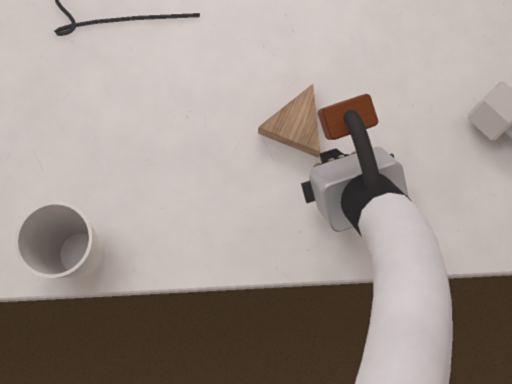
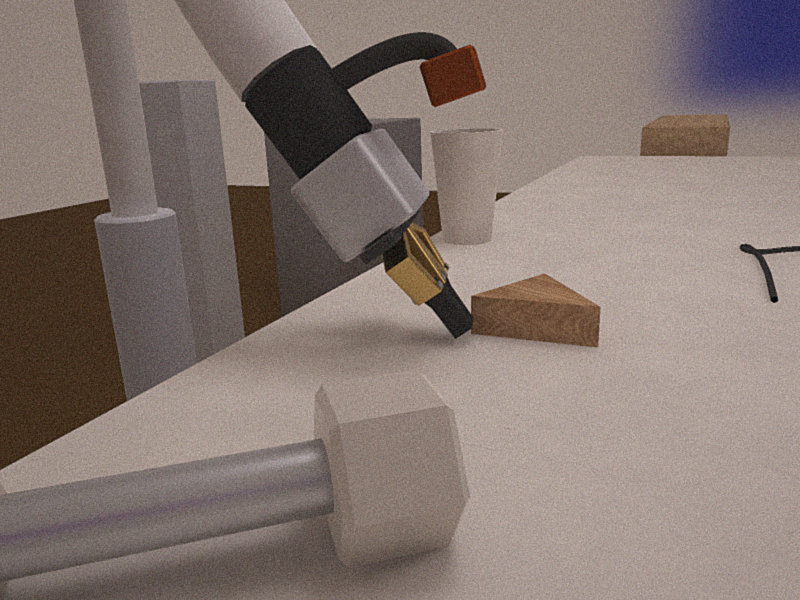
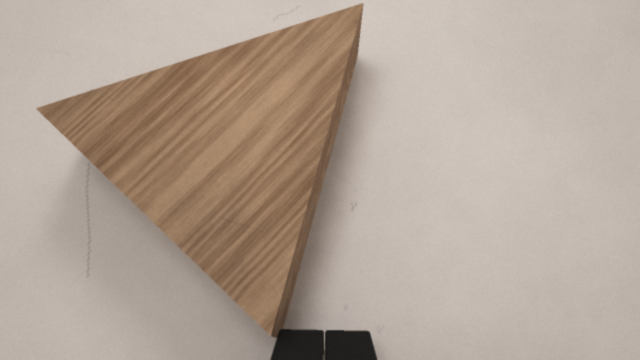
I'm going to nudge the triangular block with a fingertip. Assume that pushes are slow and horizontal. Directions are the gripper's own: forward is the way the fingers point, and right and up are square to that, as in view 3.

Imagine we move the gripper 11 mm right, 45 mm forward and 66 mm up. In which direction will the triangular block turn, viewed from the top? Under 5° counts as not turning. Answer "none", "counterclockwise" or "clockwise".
none
